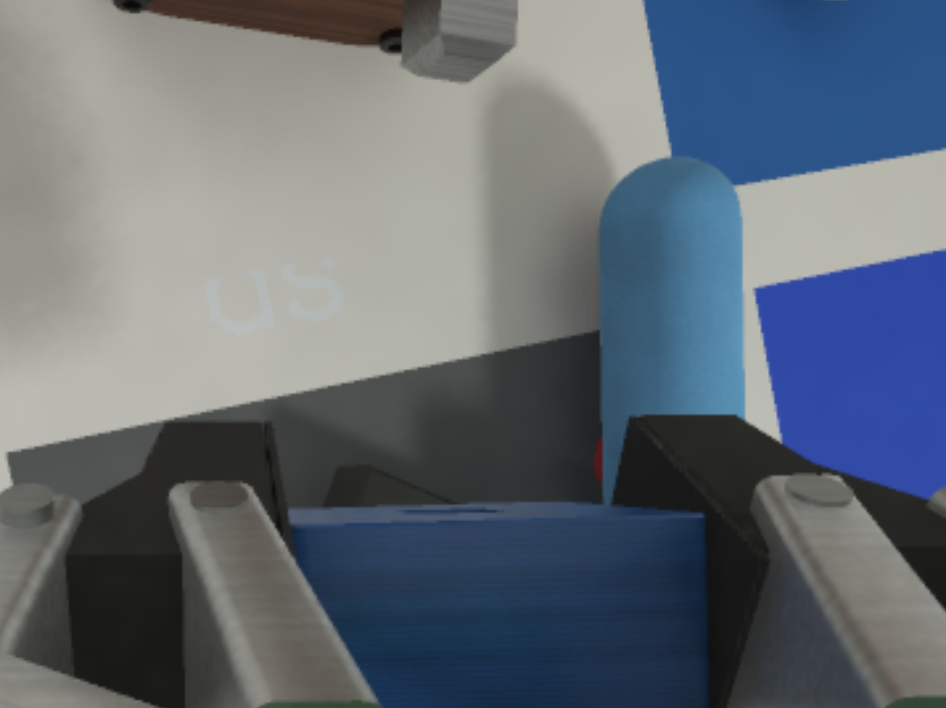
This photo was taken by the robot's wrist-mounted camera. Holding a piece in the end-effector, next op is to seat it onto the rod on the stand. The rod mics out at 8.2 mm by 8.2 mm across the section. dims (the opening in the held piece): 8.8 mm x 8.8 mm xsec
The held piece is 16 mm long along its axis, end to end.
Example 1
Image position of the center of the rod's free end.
x=456, y=69
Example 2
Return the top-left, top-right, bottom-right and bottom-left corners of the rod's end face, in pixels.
x=418, y=76, x=444, y=54, x=495, y=62, x=466, y=83
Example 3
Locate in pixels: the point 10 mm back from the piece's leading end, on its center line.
x=450, y=614
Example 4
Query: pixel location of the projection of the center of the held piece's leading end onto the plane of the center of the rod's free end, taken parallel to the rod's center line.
x=467, y=61
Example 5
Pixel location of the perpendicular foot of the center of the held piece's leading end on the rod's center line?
x=436, y=510
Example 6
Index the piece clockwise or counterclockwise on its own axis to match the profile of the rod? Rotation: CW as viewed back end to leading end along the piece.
Clockwise
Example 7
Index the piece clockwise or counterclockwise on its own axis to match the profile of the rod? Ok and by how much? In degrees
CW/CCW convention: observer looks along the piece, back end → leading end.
14.6 degrees clockwise
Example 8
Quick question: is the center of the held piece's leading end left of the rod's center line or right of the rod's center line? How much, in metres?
0.0010 m right
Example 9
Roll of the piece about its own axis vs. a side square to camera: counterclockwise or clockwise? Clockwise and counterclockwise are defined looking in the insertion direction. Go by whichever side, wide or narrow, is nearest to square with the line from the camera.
Clockwise
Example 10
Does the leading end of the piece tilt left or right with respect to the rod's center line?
Left
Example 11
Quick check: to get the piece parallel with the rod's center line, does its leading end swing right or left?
Right
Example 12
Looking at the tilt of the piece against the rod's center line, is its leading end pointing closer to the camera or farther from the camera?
Closer
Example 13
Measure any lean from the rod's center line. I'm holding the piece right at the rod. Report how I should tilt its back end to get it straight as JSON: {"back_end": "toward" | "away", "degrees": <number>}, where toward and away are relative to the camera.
{"back_end": "toward", "degrees": 2.6}
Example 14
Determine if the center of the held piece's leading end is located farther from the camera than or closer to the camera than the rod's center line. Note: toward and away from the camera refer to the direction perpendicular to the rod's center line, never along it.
Closer
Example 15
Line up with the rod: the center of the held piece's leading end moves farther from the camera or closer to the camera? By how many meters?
0.0019 m farther
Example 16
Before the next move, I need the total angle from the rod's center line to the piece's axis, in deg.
4.7
